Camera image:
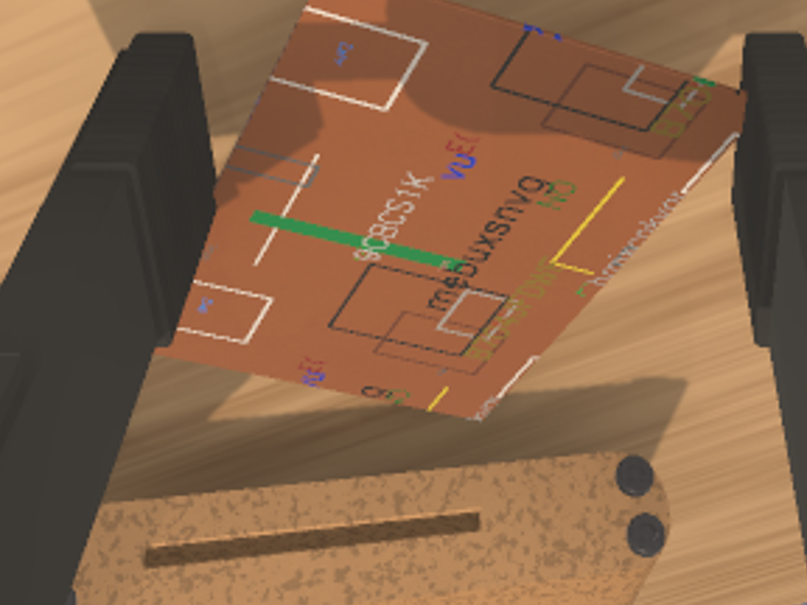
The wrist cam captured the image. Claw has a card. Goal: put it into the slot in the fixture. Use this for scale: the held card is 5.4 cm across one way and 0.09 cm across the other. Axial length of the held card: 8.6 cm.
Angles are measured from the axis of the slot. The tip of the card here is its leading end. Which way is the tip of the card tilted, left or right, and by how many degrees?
Left, 17 degrees
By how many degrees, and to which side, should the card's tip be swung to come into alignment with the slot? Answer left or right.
17 degrees, right
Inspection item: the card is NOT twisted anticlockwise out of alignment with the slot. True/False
True
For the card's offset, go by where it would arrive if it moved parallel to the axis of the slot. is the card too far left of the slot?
yes
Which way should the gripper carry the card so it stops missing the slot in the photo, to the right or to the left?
It should carry it to the right.
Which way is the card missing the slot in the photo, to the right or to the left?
It's missing it to the left.
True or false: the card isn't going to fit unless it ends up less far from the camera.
True
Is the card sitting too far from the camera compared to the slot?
Yes
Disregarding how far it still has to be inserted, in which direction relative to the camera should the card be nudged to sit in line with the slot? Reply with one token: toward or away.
toward
